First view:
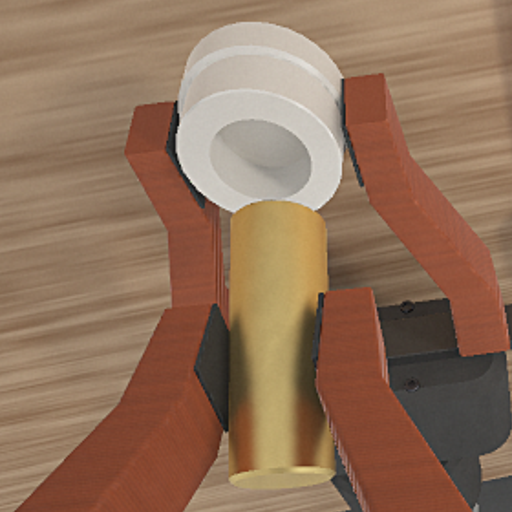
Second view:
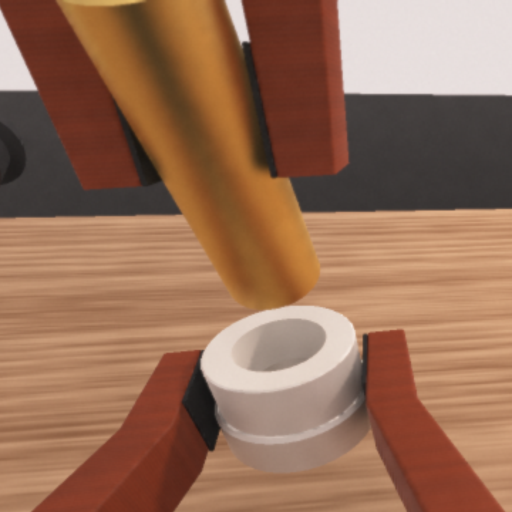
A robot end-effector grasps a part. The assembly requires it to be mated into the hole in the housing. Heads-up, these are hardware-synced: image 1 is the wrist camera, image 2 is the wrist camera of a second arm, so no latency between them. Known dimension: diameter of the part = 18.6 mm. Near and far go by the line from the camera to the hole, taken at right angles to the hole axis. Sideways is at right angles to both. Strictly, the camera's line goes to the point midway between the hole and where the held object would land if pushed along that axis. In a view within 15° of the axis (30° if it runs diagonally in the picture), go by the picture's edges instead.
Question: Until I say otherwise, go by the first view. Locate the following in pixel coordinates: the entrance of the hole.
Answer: (261, 162)
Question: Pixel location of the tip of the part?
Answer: (279, 222)
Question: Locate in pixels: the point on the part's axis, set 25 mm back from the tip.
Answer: (280, 336)
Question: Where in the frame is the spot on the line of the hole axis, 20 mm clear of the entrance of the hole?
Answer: (253, 225)
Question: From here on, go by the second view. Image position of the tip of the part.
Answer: (275, 278)
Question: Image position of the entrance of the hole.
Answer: (279, 343)
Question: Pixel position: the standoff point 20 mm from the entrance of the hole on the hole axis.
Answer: (253, 263)
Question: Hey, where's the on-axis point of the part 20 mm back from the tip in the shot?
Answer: (237, 195)
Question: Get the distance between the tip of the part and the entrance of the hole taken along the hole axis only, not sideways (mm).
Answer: 17.3
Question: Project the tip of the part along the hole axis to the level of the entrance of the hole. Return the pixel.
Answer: (296, 347)
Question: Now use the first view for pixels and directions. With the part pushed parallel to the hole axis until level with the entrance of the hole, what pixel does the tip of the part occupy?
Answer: (284, 168)
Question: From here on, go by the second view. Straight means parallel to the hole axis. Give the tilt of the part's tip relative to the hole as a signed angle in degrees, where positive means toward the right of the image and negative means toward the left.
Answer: +6°
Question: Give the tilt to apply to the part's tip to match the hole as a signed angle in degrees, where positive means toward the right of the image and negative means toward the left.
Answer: -6°
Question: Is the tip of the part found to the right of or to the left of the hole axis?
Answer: Right
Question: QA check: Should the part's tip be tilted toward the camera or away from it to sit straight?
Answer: The tip should be tilted 17° toward the camera.
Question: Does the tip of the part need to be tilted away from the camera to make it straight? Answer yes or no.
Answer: no
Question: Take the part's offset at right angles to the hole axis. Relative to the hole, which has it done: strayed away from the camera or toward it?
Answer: toward
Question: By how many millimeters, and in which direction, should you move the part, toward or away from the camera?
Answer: 3.4 mm away from the camera
